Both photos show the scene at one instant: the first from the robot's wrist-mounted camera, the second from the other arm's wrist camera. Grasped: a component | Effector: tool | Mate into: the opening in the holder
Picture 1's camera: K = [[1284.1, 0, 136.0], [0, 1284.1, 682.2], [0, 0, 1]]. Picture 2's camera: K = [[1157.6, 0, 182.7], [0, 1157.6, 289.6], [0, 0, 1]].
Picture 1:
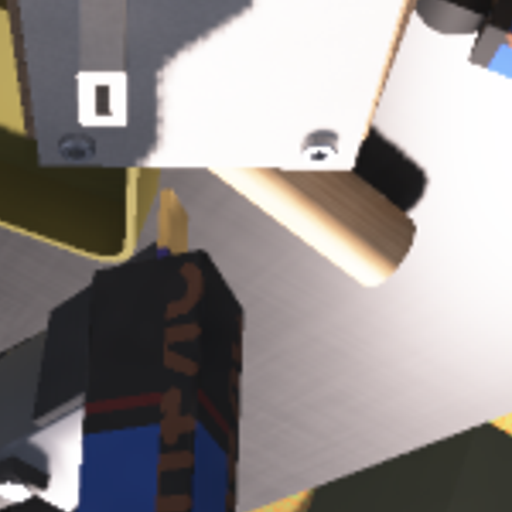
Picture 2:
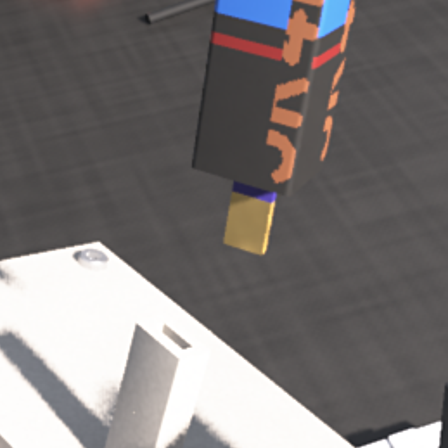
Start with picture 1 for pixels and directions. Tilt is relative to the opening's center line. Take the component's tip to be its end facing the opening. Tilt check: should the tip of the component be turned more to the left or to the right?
left

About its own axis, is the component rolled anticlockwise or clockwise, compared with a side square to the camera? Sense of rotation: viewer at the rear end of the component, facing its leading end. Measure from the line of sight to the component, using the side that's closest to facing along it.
Anticlockwise

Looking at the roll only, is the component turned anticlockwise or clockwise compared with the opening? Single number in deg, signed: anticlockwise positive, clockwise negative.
24

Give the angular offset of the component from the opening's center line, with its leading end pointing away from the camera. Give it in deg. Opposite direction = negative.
5
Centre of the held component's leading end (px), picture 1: [175, 202]
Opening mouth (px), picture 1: [102, 100]
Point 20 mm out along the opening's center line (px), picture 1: [100, 284]
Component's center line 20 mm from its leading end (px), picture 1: [164, 383]
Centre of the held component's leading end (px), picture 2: [244, 247]
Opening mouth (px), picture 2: [173, 335]
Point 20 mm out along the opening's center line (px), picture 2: [213, 182]
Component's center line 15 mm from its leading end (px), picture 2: [265, 125]
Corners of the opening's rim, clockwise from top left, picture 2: [152, 324], [163, 321], [193, 346], [182, 350]
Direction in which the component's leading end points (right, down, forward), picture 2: [-0.13, 0.88, 0.46]
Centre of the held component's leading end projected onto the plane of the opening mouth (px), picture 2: [221, 325]
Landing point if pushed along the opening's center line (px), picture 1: [175, 104]
